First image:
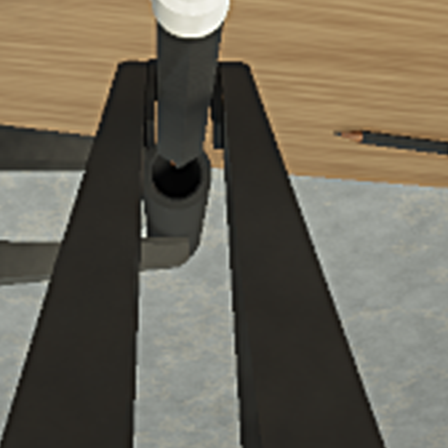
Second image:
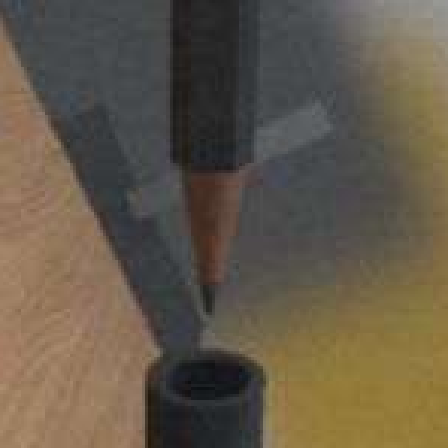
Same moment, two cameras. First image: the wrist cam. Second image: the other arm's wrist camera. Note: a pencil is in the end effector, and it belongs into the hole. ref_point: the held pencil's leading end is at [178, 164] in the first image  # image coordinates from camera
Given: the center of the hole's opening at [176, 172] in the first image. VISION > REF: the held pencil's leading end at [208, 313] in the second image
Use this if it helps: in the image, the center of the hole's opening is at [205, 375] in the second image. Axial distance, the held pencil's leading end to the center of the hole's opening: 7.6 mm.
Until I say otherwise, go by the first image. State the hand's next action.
It's lined up and straight, so slide it straight in.
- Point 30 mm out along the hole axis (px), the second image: [210, 106]
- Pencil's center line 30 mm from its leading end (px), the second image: [214, 25]
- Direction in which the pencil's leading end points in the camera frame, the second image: [-0.01, 0.88, 0.47]
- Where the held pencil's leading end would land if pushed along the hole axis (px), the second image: [207, 374]
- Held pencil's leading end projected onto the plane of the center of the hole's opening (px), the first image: [177, 173]

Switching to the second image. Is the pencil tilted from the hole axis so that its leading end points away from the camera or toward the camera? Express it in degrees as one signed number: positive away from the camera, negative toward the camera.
-0.4
